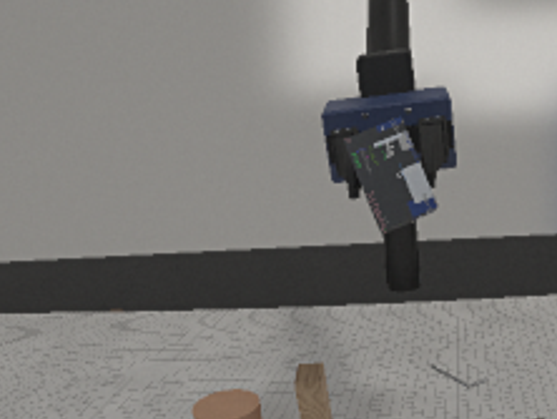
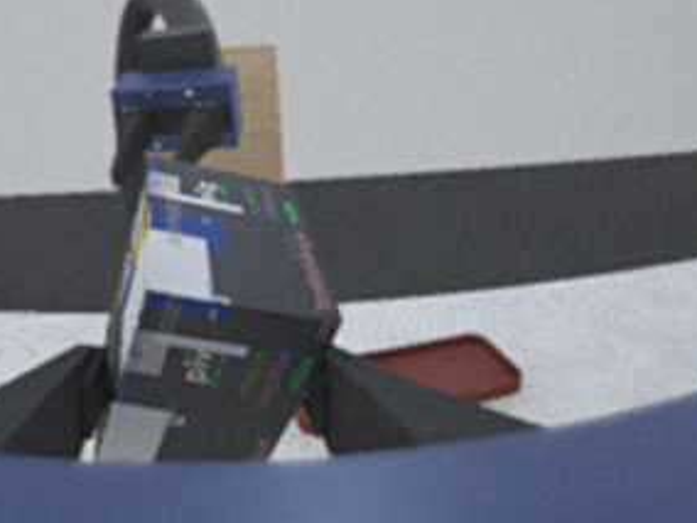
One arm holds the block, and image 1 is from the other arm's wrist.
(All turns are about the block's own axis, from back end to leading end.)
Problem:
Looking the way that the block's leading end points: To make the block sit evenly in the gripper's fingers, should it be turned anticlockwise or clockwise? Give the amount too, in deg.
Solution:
15° anticlockwise
